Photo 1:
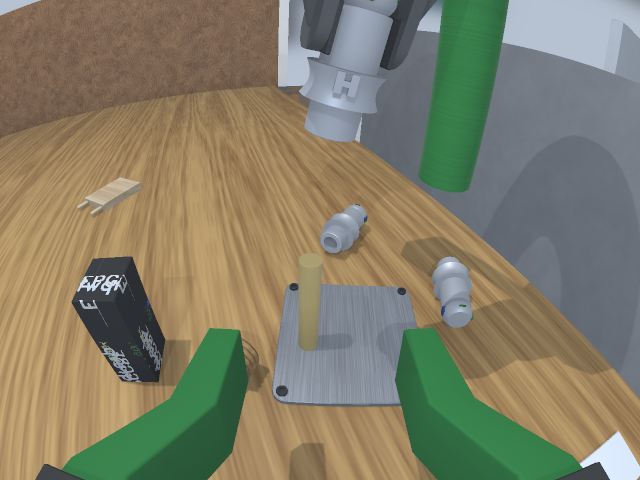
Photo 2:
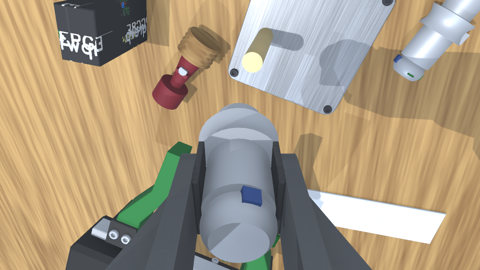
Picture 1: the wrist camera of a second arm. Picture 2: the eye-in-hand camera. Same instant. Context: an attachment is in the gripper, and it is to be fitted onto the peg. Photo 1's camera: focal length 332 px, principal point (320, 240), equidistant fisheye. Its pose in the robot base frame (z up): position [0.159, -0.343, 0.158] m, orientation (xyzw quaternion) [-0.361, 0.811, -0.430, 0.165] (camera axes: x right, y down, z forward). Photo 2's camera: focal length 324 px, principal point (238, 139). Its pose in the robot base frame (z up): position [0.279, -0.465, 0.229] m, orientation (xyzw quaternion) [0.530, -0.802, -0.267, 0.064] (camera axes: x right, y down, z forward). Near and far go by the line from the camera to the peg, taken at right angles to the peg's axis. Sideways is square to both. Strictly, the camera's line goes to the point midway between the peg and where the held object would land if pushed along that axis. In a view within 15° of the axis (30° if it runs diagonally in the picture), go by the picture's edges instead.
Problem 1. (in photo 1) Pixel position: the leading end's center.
(329, 132)
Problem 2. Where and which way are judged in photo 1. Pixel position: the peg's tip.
(310, 260)
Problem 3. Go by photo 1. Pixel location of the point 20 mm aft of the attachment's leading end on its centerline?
(344, 77)
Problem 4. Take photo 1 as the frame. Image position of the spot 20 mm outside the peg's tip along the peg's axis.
(311, 222)
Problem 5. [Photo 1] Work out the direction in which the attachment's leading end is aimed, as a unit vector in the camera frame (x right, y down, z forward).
[-0.23, 0.79, 0.57]
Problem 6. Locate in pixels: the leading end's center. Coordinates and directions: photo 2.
(238, 124)
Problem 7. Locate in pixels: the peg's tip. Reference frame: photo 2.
(252, 62)
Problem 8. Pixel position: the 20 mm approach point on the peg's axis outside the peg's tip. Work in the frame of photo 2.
(246, 75)
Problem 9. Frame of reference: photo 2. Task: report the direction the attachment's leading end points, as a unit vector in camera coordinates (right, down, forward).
[0.00, -0.56, 0.83]
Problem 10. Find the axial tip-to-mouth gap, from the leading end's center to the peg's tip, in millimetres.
60
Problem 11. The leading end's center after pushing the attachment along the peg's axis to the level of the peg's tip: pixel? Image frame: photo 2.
(258, 72)
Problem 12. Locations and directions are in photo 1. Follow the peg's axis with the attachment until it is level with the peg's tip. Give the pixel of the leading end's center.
(321, 266)
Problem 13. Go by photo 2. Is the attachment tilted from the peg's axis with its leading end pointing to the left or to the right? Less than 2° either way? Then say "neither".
Left
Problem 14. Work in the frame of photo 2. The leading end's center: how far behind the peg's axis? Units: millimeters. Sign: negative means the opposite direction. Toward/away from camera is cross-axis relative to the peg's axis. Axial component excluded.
+3
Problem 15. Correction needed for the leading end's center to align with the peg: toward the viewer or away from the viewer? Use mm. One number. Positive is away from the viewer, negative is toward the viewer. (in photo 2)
-3
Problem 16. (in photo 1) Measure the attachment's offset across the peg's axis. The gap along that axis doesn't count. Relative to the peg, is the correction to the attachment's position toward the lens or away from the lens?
Away from the lens
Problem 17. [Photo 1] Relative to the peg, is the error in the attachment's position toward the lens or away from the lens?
Toward the lens
